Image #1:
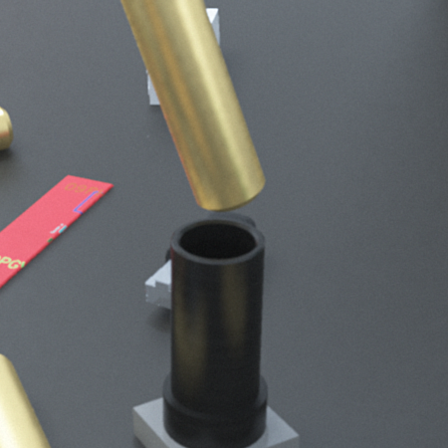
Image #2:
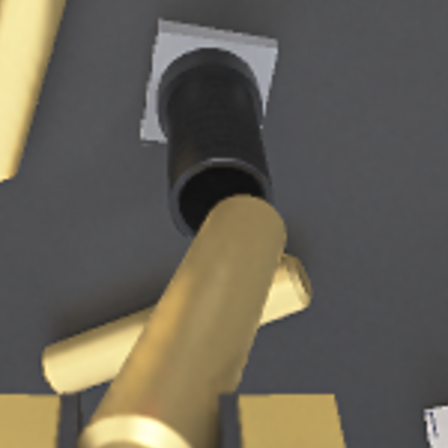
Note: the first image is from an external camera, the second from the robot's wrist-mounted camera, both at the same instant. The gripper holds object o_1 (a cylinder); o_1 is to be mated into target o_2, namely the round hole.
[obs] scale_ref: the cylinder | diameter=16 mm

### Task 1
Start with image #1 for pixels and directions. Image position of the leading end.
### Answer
(233, 197)

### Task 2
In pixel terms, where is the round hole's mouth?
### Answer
(217, 239)

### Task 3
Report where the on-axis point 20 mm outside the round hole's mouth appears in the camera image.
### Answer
(219, 158)

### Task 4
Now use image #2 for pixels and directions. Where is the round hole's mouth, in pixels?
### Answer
(221, 205)

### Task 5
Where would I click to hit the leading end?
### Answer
(246, 231)

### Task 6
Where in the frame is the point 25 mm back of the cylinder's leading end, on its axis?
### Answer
(222, 284)

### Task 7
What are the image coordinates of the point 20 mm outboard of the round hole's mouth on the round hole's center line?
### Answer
(228, 263)

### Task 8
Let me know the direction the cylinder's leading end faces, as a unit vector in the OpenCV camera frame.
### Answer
[0.25, -0.31, 0.92]

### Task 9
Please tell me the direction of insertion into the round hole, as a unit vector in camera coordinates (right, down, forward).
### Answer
[0.00, -0.51, 0.86]

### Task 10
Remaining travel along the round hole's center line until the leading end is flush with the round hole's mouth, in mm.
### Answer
9 mm

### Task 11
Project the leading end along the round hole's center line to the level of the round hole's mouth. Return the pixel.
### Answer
(242, 205)

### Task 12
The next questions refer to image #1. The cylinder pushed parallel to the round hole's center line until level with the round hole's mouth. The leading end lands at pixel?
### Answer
(232, 233)

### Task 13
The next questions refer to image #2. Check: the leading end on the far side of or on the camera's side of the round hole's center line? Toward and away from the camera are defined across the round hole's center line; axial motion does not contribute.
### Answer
Far side

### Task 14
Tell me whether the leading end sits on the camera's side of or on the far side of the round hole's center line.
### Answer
Far side

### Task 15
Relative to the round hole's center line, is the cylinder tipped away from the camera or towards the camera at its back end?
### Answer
Towards

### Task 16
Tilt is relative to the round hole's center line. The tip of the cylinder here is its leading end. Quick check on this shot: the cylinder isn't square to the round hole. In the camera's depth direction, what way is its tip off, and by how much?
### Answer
Away from the camera, 14°

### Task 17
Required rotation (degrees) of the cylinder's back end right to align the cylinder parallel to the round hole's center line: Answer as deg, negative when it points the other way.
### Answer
+13
